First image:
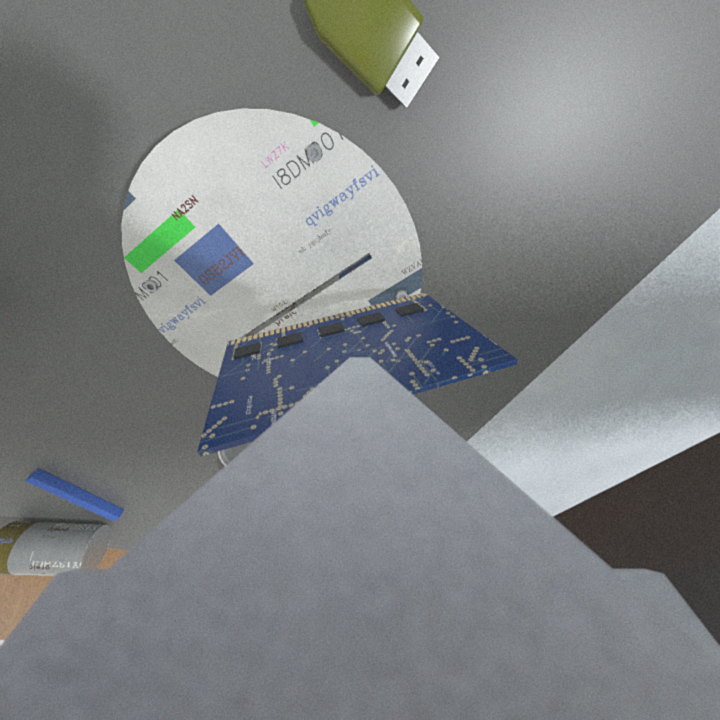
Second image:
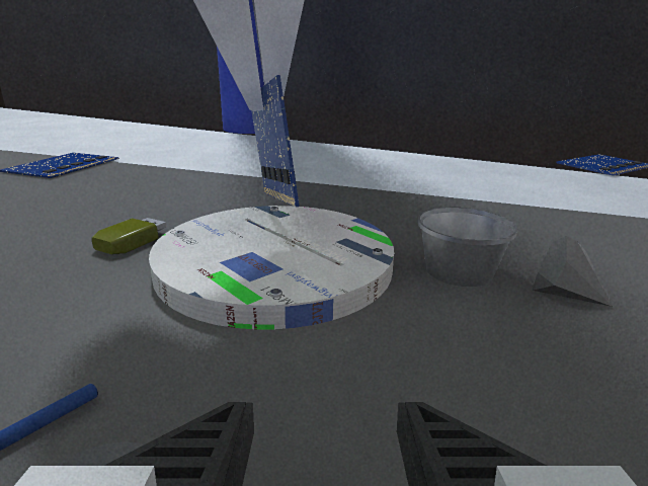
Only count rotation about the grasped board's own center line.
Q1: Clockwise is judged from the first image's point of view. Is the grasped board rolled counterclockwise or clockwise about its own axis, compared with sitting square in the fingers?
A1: Counterclockwise
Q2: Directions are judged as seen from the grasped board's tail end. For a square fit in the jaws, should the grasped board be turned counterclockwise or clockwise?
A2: Clockwise
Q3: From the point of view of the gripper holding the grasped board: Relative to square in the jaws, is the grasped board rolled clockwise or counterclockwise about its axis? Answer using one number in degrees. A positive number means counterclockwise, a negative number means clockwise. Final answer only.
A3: 9
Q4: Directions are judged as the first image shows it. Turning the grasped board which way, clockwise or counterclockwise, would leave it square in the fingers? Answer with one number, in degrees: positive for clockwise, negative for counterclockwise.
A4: 9
